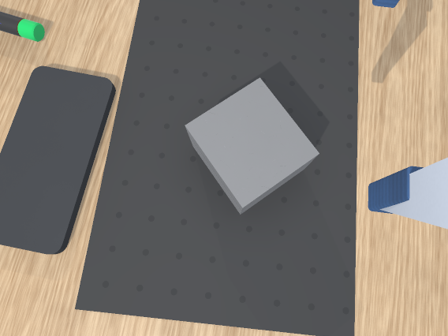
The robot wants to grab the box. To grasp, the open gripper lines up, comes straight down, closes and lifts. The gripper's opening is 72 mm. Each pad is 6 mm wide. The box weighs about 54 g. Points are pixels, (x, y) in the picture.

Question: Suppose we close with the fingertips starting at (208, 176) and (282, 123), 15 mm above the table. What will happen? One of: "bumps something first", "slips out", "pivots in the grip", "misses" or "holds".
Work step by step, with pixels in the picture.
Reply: Way in: clear.
The fingers overlap it by 37 mm from their tips.
Width at the pads: 62 mm
Once gripped, the pads press on it head-on.
Weight: about 54 g
Center of mass: (249, 149), 4 mm horizontally from the middle of where it's gripped
The pads can hold that.
Answer: holds
